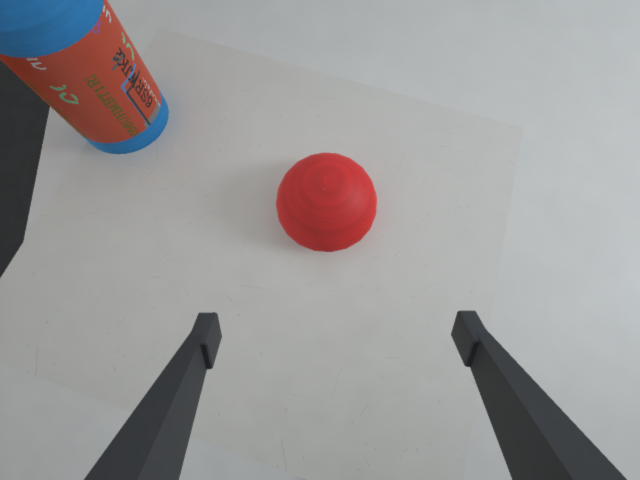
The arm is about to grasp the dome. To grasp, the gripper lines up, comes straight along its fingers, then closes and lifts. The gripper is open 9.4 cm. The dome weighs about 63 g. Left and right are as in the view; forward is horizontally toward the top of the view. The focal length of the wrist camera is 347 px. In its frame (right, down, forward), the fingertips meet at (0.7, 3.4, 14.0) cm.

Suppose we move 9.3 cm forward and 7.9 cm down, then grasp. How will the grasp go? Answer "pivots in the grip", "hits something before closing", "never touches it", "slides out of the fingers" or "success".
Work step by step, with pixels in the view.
Open fingertips: (260, 198) and (394, 198)
Their height above the table: 1.3 cm
Way in: clear.
The fingers overlap it by 2.7 cm from their tips.
Width at the pads: 7.0 cm
Once gripped, the pads press on it about 15° from head-on.
Weight: about 63 g
Center of mass: (327, 195)
The pads can hold that.
Answer: success

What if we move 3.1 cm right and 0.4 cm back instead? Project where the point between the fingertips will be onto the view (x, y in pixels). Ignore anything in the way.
(414, 334)

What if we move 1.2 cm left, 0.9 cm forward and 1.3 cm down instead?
(307, 305)

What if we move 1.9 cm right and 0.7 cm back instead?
(385, 342)

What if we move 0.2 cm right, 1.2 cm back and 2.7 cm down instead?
(338, 355)
